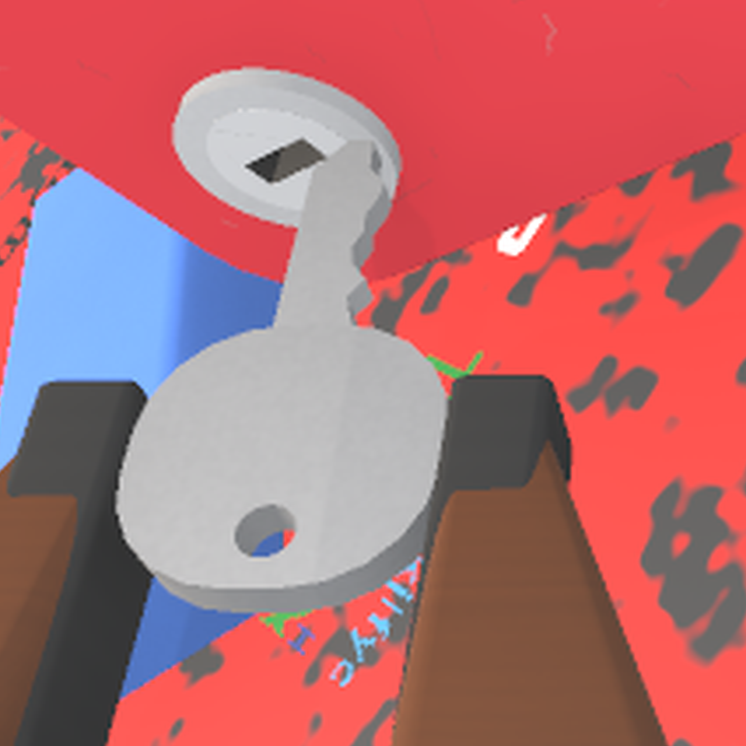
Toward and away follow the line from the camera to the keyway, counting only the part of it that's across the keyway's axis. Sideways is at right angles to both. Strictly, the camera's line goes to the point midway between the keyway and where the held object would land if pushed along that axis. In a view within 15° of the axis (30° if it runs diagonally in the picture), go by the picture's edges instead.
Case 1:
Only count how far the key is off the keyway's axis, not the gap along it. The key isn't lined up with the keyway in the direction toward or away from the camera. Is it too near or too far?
Too near

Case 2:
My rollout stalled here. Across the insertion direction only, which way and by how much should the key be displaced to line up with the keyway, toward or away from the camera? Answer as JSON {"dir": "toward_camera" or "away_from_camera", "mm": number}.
{"dir": "away_from_camera", "mm": 7}

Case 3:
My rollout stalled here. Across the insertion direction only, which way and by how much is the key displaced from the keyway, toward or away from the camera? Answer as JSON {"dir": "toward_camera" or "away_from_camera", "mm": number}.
{"dir": "toward_camera", "mm": 7}

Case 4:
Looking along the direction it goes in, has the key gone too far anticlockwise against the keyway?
No

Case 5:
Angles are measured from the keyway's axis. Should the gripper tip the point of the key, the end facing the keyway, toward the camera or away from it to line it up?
Toward the camera

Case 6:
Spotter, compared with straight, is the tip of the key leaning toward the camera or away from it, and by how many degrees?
Away from the camera, 3.0°

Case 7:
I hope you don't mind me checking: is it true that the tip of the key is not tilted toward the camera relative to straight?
Yes

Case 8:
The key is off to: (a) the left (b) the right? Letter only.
b

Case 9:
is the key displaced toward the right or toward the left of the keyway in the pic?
toward the right

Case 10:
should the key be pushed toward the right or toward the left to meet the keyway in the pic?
toward the left
